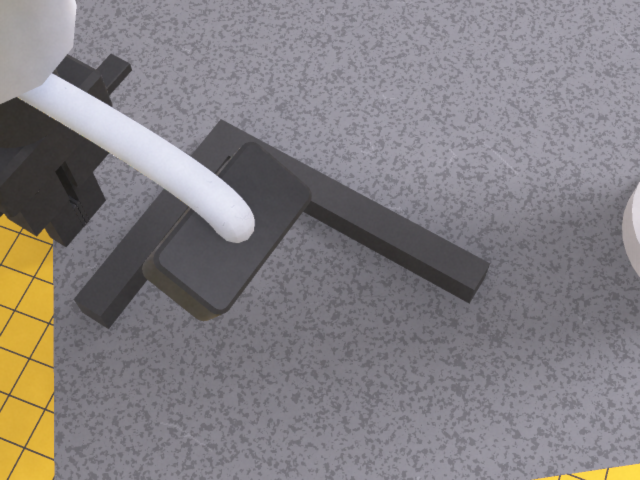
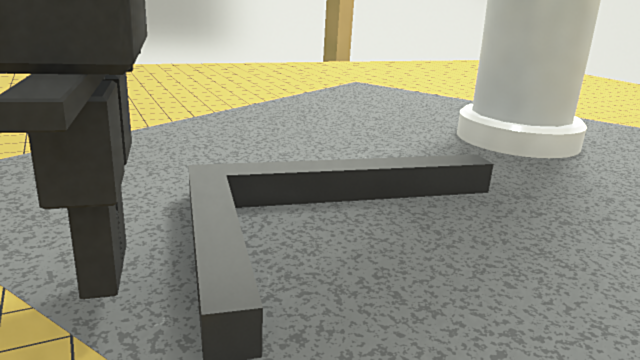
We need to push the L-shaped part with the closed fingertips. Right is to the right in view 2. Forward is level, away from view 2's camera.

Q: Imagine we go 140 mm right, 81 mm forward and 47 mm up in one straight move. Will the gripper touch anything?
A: No.
